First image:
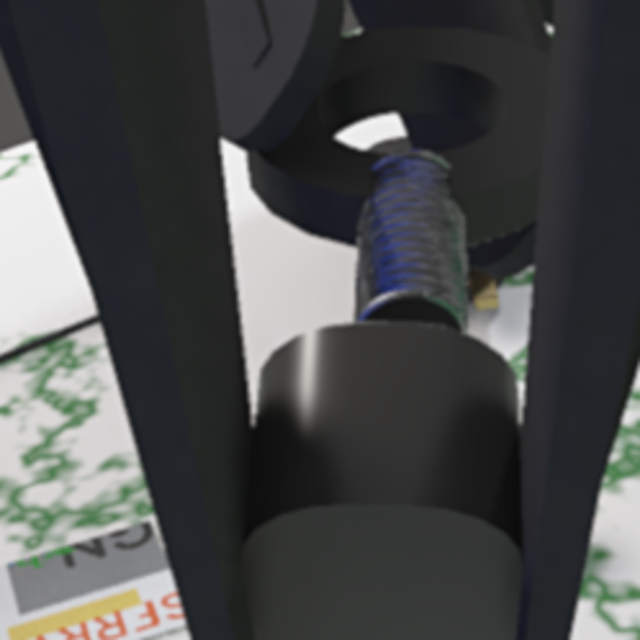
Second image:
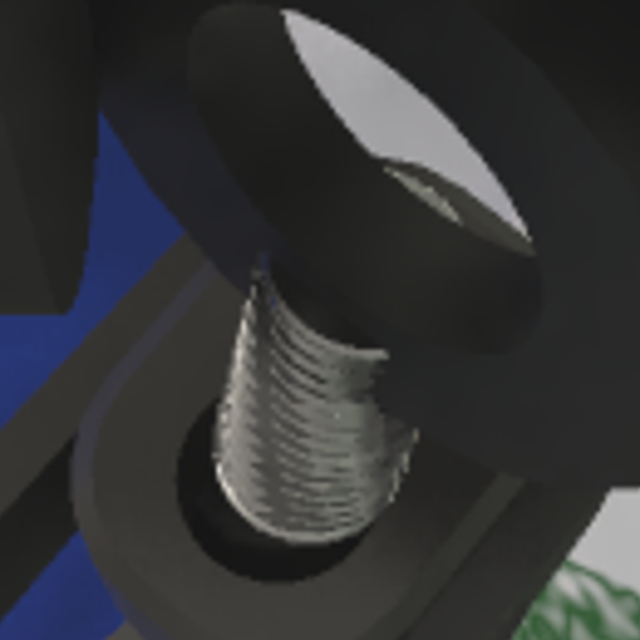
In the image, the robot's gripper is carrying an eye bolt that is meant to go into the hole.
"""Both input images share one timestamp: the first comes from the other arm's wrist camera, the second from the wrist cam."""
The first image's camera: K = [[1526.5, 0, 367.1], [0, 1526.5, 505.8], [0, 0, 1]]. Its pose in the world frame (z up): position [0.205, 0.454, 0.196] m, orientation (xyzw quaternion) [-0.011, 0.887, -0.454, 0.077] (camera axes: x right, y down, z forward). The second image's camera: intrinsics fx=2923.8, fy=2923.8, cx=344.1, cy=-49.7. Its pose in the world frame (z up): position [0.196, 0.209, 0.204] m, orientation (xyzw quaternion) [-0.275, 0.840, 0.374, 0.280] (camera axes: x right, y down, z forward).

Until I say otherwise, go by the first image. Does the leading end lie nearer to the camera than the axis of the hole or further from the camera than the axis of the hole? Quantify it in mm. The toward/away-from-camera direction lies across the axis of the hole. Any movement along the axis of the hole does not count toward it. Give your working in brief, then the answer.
Leading end at (410, 340), hole at (393, 390)
Gap along the axis ≈ 6.0 mm
Pushed straight in, it lands at (408, 397)
Its miss has a component of 6.8 px further from the camera
Scale that way ≈ 7.42 px/mm
Offset = 6.8 / 7.42 = 0.9 mm
So: 0.9 mm further
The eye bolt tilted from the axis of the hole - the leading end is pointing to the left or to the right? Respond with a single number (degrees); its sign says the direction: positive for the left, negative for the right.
-1
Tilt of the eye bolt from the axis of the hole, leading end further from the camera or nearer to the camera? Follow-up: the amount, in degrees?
13° nearer
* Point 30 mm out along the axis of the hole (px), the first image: (402, 132)
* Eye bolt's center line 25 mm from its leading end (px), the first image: (412, 182)
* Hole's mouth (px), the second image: (279, 478)
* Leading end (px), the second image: (306, 456)
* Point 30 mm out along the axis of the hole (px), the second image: (262, 345)
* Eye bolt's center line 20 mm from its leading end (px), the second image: (358, 287)
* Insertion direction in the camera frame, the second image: [0.00, 0.36, 0.93]
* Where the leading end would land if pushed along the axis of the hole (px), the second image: (308, 479)
